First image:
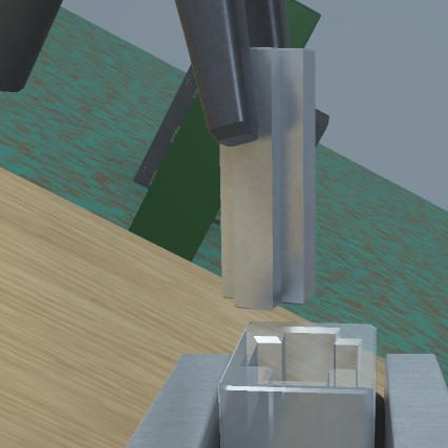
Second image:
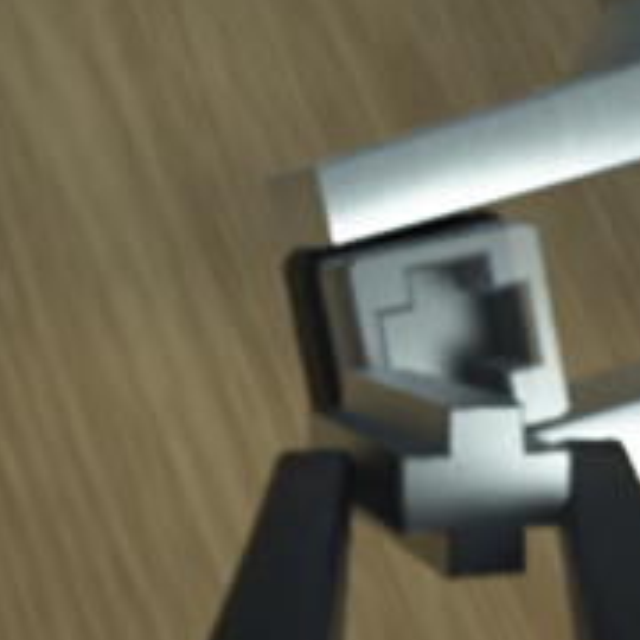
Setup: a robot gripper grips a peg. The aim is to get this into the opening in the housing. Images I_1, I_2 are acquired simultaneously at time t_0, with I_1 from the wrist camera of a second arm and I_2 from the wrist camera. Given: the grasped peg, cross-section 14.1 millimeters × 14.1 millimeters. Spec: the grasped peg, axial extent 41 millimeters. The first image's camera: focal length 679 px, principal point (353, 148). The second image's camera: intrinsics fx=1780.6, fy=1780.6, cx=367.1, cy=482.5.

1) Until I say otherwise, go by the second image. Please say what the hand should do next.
Tilt the peg's rear end 3 deg to the far side, pivoting on its leading end. Roll it 10 deg counterclockwise, as seen from its rear end. Move the peg 11.8 mm toward the top of the picture and 8.1 mm to the far side. Then push it straight in.
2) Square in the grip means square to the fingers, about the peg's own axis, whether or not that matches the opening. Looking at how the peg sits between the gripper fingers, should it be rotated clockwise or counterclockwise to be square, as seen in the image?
Counterclockwise
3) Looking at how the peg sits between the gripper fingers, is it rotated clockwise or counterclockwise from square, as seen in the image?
Clockwise
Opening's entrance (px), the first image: (304, 351)
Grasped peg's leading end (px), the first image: (269, 296)
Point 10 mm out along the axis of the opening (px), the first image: (303, 289)
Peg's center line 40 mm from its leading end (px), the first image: (267, 55)
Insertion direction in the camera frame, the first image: [0.00, 0.98, 0.18]
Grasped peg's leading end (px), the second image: (375, 437)
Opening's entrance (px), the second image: (461, 339)
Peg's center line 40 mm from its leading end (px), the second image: (483, 490)
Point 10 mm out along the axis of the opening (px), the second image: (493, 343)
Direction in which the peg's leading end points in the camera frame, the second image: [-0.21, -0.13, 0.97]
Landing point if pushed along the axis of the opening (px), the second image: (365, 434)
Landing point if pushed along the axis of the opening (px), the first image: (269, 316)
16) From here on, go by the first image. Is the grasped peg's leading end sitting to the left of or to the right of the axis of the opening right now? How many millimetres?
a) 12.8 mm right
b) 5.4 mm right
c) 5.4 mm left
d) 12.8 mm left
c
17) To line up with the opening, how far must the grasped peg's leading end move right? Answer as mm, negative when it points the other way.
5.4
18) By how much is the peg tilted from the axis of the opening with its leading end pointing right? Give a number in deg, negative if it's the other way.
-1
